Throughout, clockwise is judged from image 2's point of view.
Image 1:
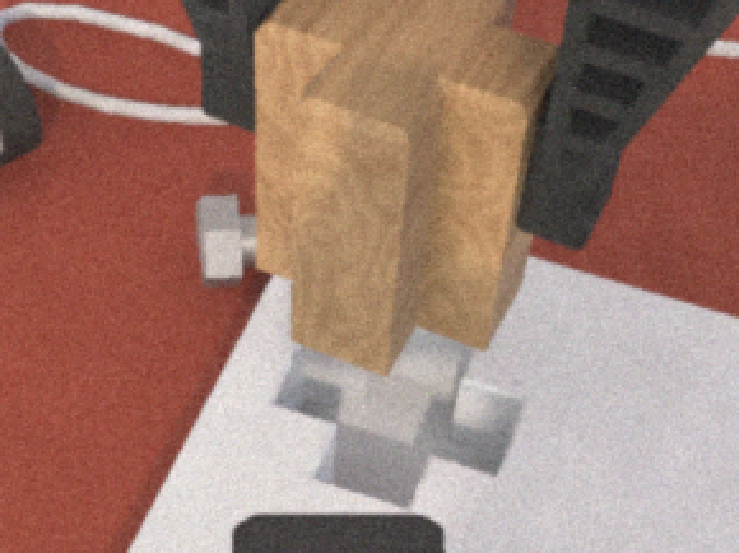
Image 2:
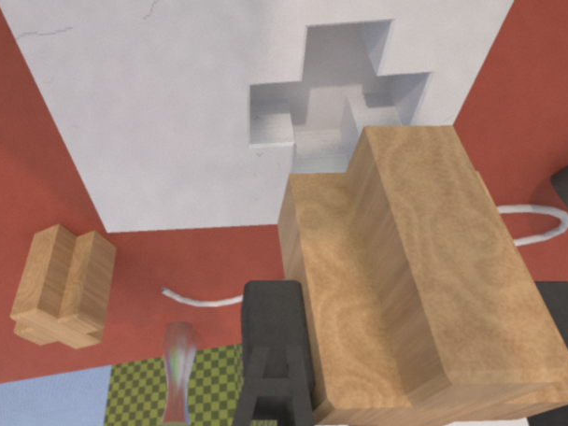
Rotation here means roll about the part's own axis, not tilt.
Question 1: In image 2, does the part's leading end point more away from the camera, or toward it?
Away
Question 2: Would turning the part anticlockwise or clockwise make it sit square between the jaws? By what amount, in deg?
0°
